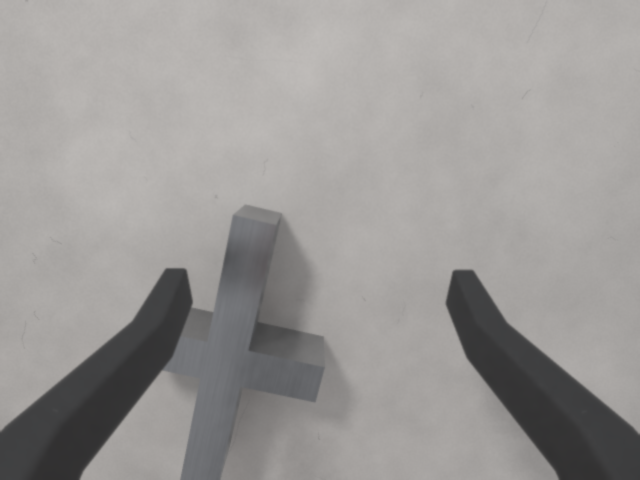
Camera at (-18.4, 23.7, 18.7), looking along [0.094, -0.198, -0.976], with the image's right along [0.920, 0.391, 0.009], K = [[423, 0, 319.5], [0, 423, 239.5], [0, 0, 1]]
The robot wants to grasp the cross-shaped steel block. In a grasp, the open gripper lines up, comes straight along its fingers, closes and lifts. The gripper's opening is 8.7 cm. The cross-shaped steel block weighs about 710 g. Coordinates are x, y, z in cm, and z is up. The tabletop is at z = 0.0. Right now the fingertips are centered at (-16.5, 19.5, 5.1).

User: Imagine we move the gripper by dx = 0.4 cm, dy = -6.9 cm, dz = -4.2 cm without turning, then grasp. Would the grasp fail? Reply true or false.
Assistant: false
